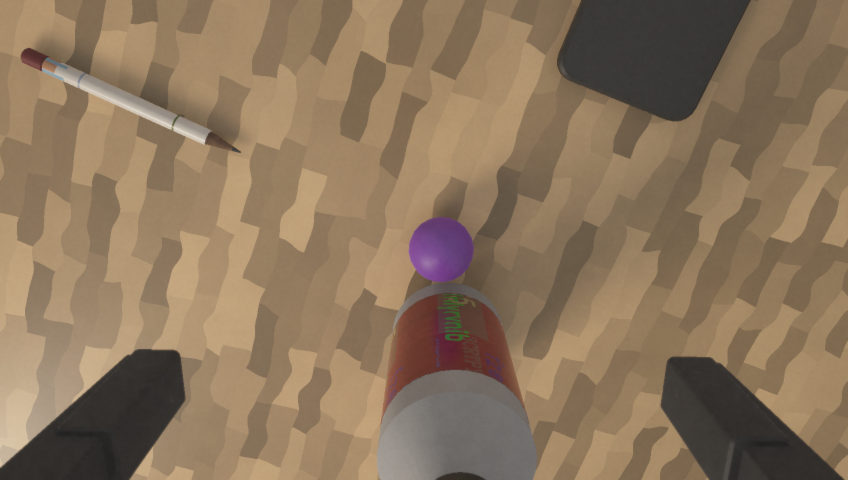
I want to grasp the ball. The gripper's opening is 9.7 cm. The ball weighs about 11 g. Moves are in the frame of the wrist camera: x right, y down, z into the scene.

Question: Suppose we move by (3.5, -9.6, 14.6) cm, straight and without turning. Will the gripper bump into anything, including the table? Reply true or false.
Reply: false

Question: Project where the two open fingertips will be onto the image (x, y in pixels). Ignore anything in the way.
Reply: (394, 87) and (612, 90)

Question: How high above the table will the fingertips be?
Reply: 2.7 cm
